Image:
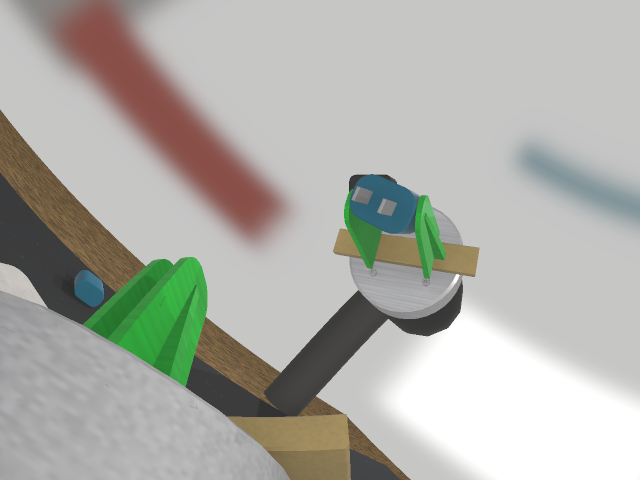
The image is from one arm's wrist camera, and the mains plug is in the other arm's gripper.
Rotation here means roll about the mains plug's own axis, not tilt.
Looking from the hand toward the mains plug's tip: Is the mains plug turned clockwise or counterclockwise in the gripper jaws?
Counterclockwise

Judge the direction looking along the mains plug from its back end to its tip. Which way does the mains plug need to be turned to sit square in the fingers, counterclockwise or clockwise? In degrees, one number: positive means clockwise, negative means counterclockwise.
+19

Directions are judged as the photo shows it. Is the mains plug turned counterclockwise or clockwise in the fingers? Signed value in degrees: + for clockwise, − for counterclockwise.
+19

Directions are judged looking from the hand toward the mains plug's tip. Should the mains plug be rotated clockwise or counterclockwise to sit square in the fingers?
Clockwise

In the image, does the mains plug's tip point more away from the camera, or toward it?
Toward
